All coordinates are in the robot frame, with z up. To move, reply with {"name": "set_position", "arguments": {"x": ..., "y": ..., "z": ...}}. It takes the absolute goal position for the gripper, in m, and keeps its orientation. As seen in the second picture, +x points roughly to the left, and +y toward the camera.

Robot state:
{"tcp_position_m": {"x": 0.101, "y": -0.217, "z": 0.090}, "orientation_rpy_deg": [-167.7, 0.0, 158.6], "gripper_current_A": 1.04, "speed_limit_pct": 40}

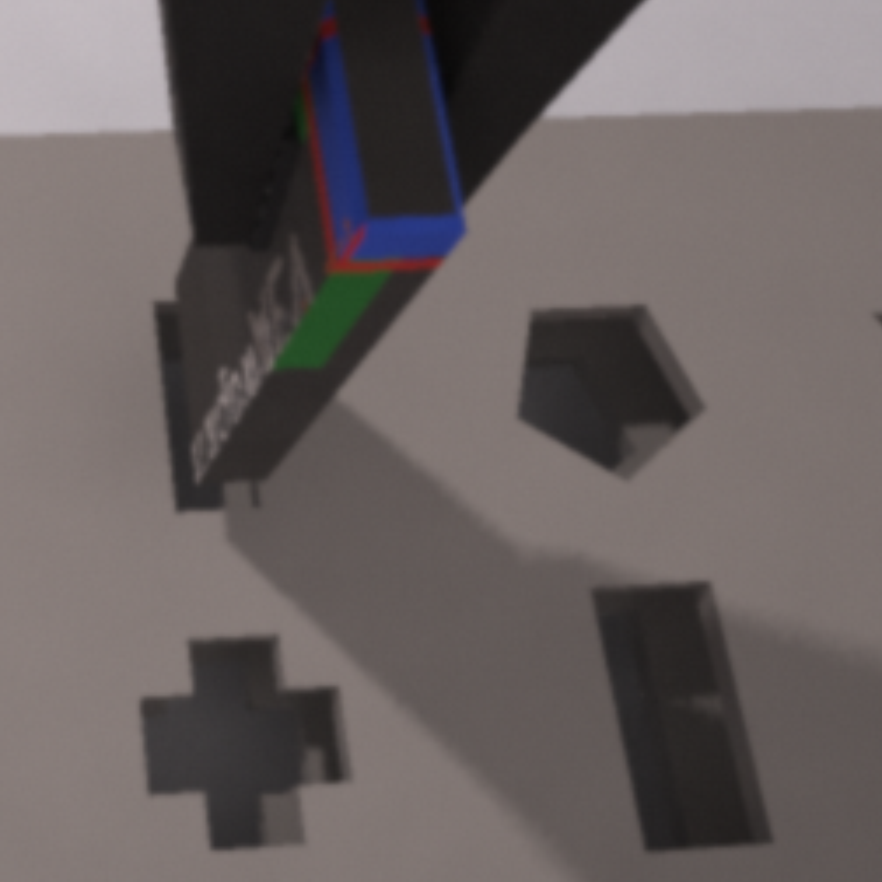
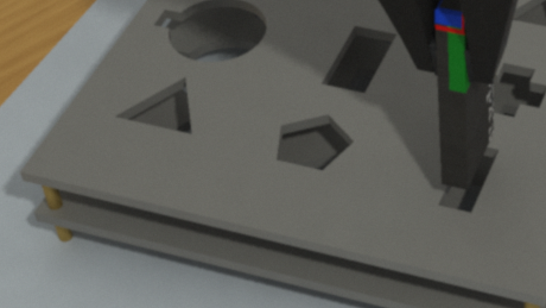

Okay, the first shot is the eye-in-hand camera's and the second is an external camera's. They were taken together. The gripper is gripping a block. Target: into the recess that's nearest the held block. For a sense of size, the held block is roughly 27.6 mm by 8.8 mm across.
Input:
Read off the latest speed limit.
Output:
40%
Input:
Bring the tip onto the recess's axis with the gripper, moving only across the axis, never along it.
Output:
{"name": "set_position", "arguments": {"x": 0.101, "y": -0.217, "z": 0.090}}
